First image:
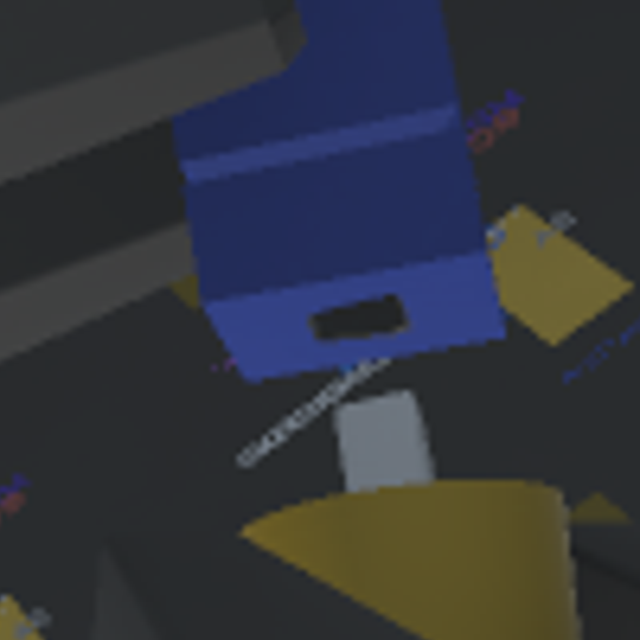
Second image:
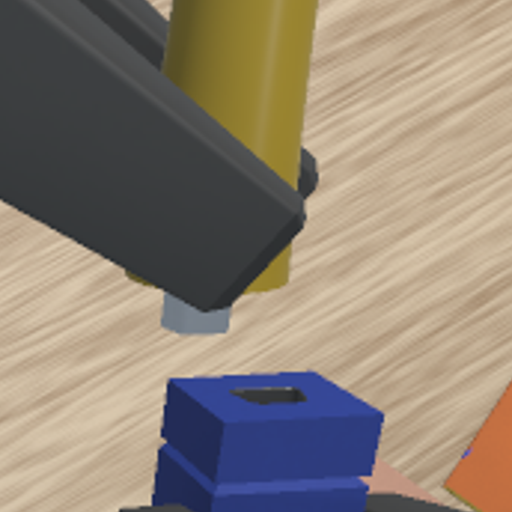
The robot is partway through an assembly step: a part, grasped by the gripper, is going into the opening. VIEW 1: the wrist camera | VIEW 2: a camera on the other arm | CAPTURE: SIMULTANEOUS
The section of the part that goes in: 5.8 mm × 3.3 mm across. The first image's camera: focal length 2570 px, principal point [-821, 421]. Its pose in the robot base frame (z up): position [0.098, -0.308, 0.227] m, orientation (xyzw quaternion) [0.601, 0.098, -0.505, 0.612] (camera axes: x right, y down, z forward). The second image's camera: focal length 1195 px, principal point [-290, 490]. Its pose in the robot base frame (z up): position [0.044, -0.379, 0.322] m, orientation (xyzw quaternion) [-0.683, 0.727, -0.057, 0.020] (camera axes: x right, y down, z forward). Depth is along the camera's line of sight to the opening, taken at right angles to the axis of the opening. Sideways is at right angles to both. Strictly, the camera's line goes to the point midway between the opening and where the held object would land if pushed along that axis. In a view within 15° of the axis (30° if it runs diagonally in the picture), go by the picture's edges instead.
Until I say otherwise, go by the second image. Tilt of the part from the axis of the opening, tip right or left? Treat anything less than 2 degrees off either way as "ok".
ok
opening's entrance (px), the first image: [358, 321]
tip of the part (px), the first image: [377, 412]
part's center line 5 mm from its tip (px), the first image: [397, 520]
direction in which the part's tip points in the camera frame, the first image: [-0.04, -0.96, 0.29]
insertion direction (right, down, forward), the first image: [-0.04, -0.96, 0.29]
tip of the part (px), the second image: [197, 329]
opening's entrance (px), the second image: [271, 395]
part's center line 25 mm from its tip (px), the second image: [239, 36]
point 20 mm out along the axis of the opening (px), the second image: [308, 176]
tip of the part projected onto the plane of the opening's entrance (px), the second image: [187, 397]
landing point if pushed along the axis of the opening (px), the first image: [352, 273]
